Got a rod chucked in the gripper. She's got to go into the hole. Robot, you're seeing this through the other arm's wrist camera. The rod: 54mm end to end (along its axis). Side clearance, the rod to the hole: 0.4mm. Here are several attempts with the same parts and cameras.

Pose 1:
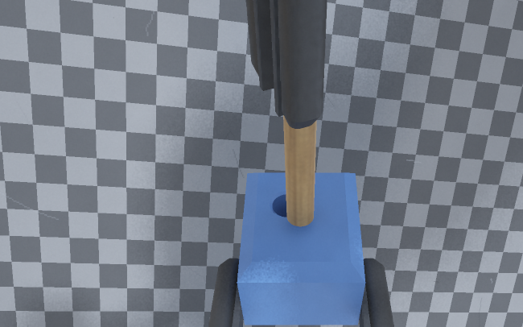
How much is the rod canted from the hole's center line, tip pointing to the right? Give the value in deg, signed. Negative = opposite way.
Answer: 0
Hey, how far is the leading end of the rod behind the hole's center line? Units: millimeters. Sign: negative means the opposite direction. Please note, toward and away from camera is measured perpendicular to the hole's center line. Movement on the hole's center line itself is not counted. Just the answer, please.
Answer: -3.6

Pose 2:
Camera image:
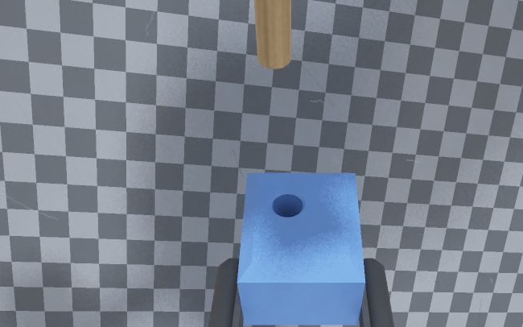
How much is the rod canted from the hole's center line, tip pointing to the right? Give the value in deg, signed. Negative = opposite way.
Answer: -1
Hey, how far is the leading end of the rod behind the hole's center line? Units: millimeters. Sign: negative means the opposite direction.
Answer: 2.4

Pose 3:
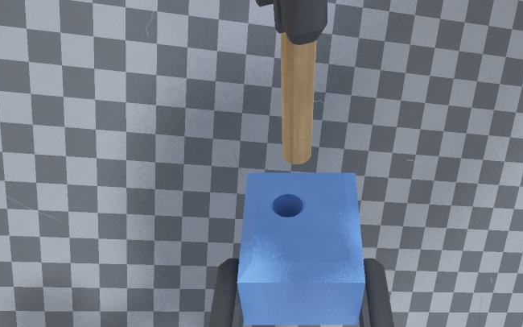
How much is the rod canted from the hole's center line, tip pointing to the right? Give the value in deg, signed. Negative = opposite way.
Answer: -1
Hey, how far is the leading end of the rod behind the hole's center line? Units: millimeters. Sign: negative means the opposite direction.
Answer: 1.1

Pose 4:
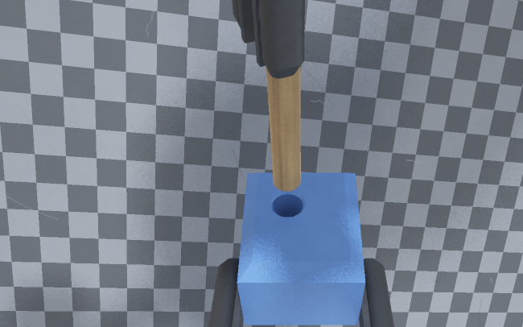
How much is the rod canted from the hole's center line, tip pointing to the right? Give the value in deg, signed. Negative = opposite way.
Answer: 0
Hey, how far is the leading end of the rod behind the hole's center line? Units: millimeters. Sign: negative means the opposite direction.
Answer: 0.0

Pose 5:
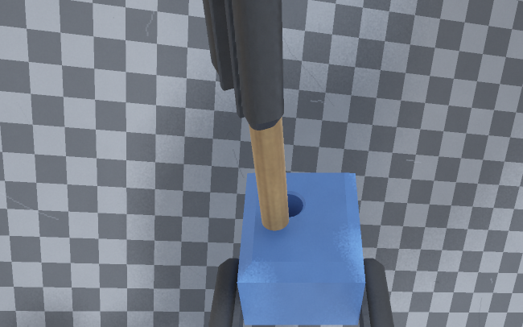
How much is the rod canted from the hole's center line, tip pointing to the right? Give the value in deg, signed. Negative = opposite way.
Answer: 2
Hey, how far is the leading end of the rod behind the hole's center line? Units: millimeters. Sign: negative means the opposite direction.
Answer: -4.7
